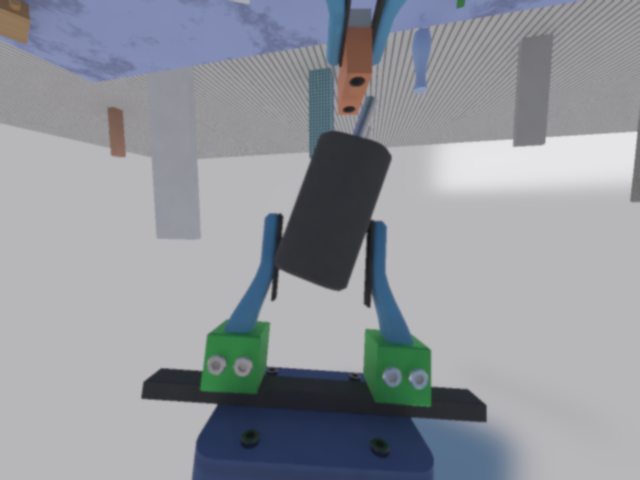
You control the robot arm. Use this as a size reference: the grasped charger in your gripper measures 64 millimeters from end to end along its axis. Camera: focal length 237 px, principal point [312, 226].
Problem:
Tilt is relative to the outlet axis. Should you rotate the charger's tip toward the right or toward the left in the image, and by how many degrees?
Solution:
Toward the left, 19.9°
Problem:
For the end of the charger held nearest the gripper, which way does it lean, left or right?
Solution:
left
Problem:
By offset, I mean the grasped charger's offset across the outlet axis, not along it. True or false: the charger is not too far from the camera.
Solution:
True
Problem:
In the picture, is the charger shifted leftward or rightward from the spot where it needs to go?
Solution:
It's shifted rightward.
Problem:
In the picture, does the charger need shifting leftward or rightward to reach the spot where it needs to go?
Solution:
It needs shifting leftward.
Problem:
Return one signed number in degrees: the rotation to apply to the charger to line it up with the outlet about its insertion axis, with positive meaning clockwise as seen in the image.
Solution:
9.9
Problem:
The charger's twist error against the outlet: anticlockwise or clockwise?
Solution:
The twist error is anticlockwise.
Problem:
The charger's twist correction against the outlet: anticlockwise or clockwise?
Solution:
The twist correction is clockwise.
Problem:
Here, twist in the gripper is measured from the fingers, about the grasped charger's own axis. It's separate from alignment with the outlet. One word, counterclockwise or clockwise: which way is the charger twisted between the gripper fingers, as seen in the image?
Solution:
counterclockwise
